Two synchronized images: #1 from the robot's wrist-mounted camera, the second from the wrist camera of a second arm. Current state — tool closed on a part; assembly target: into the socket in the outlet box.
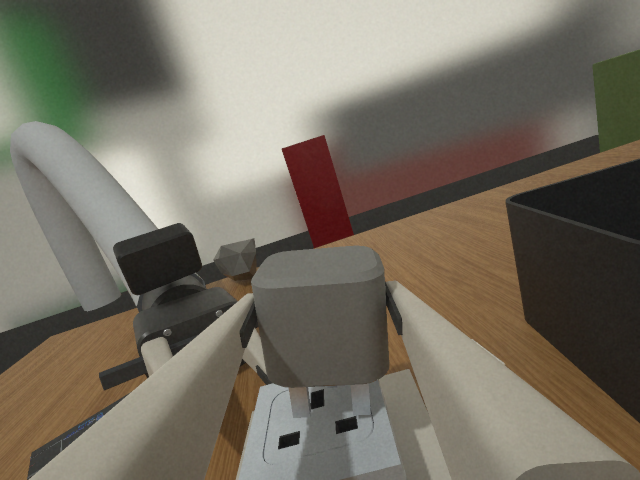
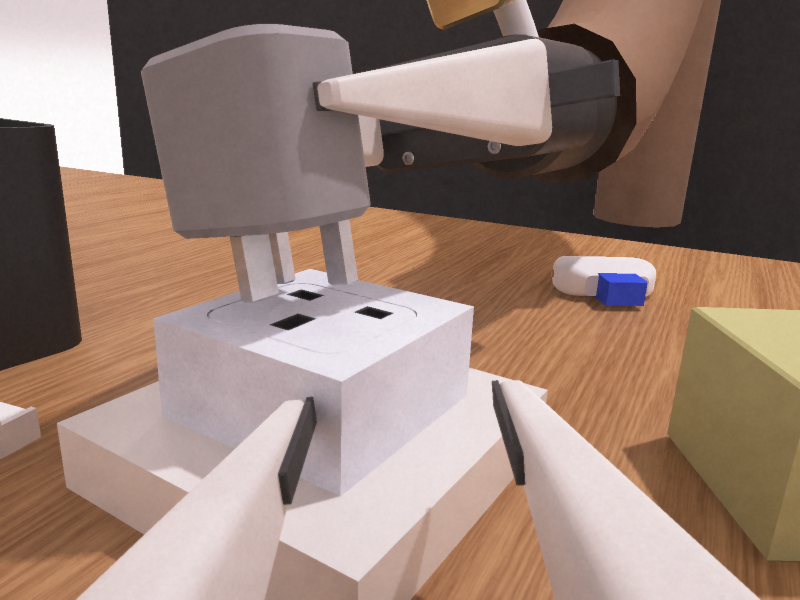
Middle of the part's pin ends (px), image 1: (332, 394)
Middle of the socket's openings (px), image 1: (317, 412)
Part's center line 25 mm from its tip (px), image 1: (326, 339)
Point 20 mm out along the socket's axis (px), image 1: (301, 371)
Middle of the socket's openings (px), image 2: (314, 313)
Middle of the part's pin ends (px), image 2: (284, 291)
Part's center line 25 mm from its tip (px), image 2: (266, 188)
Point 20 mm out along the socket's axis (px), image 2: (313, 232)
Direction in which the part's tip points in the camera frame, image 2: [0.13, 0.97, 0.21]
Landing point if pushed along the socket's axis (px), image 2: (284, 309)
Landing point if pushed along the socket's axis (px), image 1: (335, 403)

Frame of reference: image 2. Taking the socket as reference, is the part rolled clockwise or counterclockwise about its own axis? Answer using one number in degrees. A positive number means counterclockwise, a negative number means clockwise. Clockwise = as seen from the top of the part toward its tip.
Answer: -4

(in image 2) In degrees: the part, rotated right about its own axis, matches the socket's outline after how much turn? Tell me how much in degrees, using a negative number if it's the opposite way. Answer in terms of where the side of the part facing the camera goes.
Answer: 4

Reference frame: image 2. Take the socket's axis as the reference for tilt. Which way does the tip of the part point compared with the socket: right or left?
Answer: Right

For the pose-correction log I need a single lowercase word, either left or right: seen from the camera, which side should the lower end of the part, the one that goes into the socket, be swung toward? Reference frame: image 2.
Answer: left

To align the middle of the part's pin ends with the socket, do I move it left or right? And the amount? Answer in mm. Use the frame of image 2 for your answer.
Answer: Right, 7.1 mm

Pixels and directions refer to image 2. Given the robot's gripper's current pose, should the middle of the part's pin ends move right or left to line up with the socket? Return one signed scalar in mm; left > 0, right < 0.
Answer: -7.1

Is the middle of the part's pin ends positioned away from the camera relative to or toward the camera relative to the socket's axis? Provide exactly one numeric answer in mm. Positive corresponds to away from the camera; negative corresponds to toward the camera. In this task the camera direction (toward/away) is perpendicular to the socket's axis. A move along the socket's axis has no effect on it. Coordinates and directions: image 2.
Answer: 3.4

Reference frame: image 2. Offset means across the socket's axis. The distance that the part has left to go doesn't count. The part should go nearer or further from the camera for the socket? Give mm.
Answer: Nearer, 3.4 mm.

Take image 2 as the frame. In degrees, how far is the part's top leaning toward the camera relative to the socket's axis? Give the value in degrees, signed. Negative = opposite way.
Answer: -8

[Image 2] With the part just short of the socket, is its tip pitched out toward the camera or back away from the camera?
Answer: Out toward the camera
